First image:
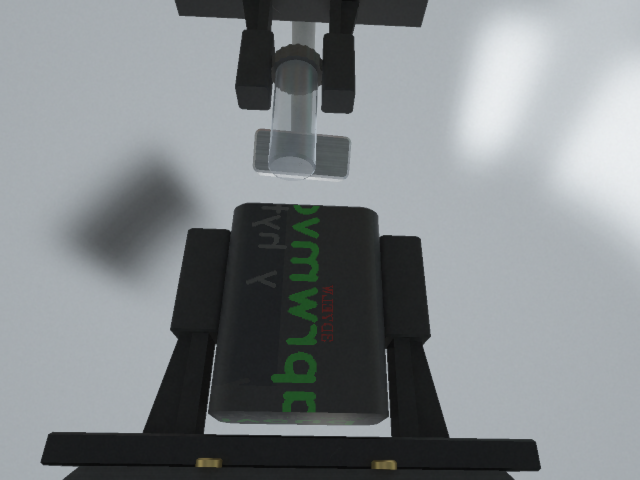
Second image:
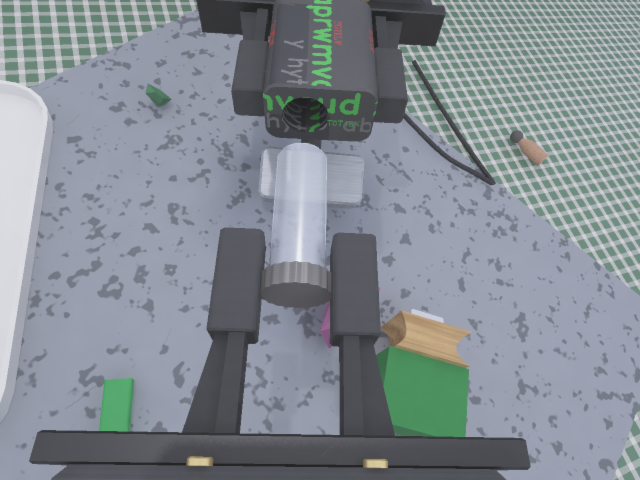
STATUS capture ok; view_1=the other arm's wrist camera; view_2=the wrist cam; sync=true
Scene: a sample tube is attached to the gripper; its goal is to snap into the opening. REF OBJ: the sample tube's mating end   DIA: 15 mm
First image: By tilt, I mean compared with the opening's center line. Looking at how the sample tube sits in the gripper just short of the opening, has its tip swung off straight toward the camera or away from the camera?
Its tip has swung 3° away from the camera.

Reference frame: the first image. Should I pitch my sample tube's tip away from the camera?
No.

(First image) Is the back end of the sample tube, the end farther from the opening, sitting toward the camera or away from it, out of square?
Toward the camera

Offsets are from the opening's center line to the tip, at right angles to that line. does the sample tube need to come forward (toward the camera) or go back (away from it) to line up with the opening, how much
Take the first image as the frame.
forward, 5.9 mm

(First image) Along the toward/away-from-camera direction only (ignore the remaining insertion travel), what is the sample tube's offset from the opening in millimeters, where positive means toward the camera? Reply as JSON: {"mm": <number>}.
{"mm": -5.9}

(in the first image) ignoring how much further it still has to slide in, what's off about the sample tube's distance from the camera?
it's too far
